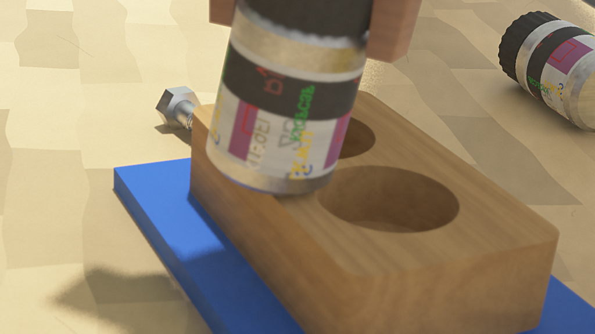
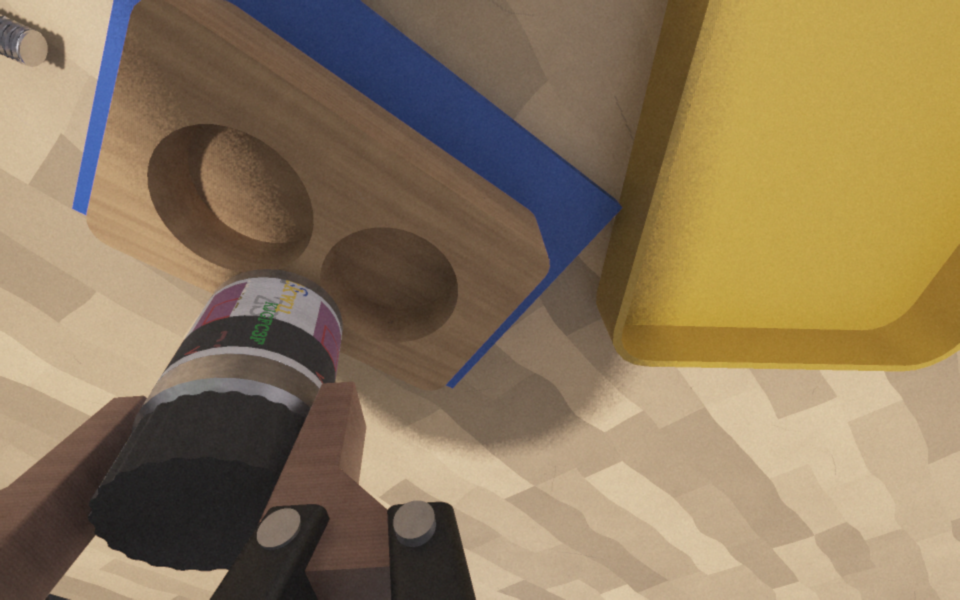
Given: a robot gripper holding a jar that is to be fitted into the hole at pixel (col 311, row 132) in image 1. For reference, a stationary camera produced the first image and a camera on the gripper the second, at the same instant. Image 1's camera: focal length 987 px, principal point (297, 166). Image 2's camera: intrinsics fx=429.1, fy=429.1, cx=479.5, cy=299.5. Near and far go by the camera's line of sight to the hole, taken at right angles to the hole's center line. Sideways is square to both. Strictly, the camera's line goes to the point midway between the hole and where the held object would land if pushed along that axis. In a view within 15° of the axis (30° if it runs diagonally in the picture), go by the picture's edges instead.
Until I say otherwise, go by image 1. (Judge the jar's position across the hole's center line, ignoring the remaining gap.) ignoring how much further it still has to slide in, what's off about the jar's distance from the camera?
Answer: it's too close
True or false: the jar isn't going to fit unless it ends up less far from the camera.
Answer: False
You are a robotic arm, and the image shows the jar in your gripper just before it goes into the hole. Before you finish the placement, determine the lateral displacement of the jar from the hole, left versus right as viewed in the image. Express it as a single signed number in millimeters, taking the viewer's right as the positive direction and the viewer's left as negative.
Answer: -9.8 mm
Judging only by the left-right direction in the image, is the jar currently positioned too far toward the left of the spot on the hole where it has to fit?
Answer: Yes
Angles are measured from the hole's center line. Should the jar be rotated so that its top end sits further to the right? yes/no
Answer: no
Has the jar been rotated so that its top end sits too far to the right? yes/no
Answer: yes
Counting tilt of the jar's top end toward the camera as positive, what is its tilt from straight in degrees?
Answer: 3°
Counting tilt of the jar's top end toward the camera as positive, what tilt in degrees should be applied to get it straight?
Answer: -3°
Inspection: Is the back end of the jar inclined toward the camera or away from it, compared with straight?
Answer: The back end is inclined 3° toward the camera.
